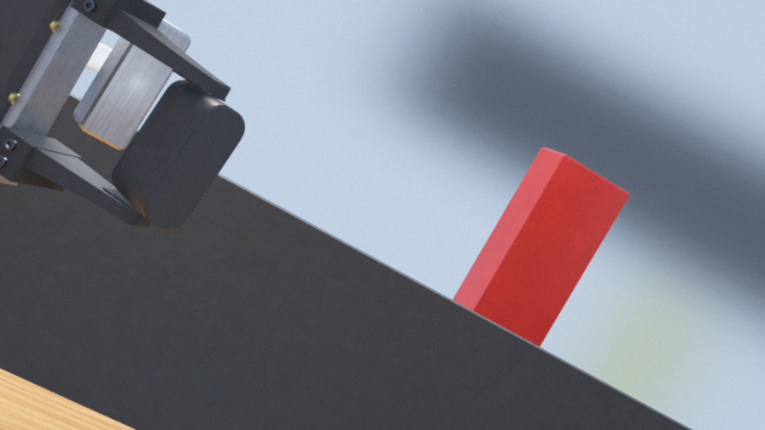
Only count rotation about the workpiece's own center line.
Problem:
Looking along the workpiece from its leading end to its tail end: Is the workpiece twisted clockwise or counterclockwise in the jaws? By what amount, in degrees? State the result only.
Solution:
clockwise, 5°
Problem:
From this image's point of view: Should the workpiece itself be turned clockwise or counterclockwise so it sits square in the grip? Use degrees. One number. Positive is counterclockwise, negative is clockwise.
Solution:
5
